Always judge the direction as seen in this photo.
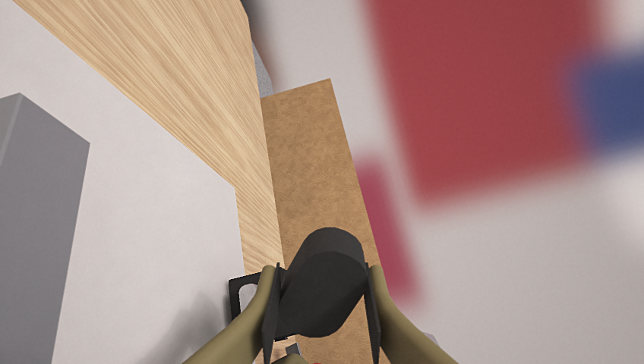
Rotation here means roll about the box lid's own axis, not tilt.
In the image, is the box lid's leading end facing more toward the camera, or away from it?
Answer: Away
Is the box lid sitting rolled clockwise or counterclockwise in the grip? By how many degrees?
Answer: Clockwise, 27.7 degrees
